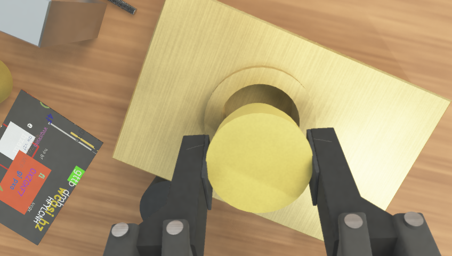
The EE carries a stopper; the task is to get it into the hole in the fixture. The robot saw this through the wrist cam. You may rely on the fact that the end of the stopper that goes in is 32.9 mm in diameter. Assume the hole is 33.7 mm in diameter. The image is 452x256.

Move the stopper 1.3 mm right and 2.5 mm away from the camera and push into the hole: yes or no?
No. That move goes the wrong way. Move the stopper 1.3 mm right and 2.5 mm towards the camera. Then guide it straight in.
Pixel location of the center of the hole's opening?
x=259, y=123
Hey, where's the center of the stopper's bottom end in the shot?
x=257, y=136
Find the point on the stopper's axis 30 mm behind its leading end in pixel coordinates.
x=259, y=164
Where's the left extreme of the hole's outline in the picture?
x=220, y=126
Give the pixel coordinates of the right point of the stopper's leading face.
x=291, y=133
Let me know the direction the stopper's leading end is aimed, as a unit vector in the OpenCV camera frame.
[0.06, -0.29, 0.96]
